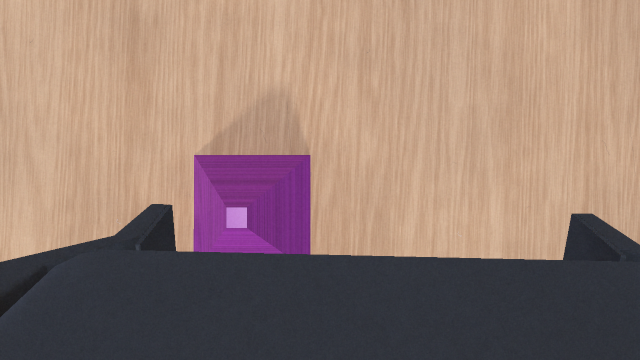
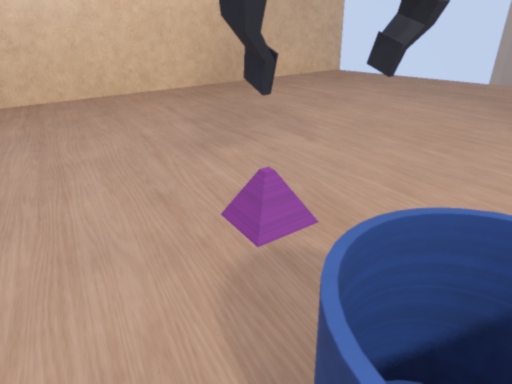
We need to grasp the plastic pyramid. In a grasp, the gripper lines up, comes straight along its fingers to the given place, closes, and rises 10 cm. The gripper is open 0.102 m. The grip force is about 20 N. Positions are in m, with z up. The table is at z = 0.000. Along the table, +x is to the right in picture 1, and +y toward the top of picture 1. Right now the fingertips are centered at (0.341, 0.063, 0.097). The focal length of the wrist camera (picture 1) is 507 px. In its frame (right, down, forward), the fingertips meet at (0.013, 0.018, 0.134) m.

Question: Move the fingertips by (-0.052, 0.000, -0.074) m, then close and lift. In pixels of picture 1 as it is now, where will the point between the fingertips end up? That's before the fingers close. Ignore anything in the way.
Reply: (226, 227)

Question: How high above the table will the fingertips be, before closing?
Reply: 0.023 m

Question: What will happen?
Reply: It slips out of the fingers as they lift.

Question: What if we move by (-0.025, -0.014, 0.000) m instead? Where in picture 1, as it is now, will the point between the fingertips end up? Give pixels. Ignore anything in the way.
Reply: (272, 301)
